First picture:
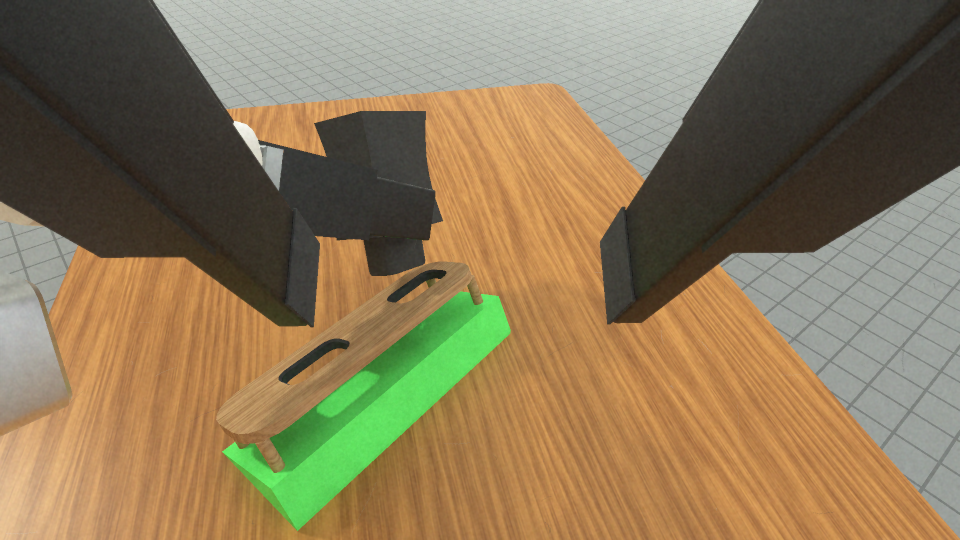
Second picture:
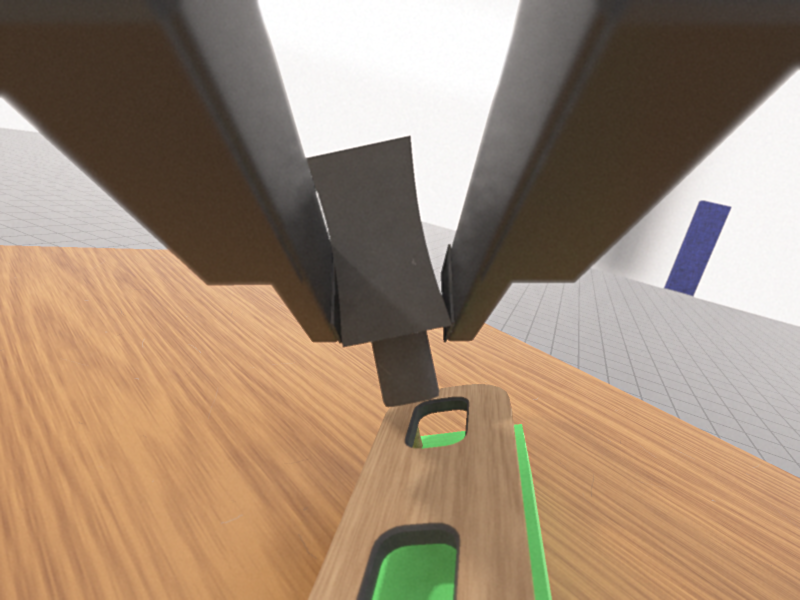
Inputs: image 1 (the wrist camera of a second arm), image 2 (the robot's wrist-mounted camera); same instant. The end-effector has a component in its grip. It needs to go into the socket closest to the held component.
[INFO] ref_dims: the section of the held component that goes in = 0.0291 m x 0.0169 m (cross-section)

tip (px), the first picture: (398, 269)
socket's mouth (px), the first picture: (417, 285)
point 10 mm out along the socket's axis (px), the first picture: (409, 268)
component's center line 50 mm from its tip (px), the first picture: (380, 167)
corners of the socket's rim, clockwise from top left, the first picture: (384, 299), (426, 269), (448, 271), (406, 303)
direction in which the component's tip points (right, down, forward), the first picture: [0.15, 0.97, 0.18]
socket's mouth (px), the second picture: (438, 420)
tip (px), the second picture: (412, 396)
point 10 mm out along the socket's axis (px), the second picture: (431, 391)
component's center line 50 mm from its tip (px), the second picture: (380, 242)
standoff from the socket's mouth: 10 mm
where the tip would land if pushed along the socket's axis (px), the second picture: (419, 426)
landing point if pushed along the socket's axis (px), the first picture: (406, 287)
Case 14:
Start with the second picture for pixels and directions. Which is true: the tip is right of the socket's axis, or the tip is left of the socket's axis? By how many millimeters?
left, 6 mm
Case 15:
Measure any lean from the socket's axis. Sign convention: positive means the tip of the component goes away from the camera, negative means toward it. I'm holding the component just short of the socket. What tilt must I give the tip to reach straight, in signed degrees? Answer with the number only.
17
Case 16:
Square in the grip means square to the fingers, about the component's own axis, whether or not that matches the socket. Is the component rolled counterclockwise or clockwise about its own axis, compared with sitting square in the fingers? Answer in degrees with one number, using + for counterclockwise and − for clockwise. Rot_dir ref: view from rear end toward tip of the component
-3
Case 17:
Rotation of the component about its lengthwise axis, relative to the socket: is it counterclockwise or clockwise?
counterclockwise
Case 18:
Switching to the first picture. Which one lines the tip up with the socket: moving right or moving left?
right
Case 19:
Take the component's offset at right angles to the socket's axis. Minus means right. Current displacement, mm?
5 mm
